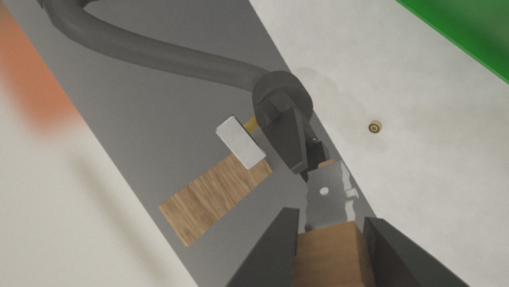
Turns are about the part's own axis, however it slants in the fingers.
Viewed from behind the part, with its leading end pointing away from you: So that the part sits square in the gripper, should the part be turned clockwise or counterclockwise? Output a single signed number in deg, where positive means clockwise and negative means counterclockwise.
31.7

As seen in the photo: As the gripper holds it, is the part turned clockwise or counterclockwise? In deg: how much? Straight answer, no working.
counterclockwise, 31.7°

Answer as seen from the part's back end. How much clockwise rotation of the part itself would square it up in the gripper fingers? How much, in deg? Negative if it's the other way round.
31.7
